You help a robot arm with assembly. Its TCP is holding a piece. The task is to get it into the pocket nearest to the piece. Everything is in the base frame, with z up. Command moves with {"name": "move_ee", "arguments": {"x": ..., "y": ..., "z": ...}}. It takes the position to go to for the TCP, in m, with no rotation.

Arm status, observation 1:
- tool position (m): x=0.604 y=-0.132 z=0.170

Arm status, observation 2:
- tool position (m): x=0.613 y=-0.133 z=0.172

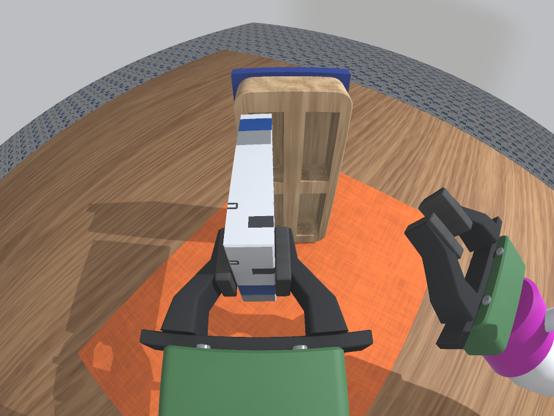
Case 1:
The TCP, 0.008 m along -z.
{"name": "move_ee", "arguments": {"x": 0.613, "y": -0.133, "z": 0.164}}

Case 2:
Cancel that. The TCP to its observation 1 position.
{"name": "move_ee", "arguments": {"x": 0.604, "y": -0.132, "z": 0.170}}
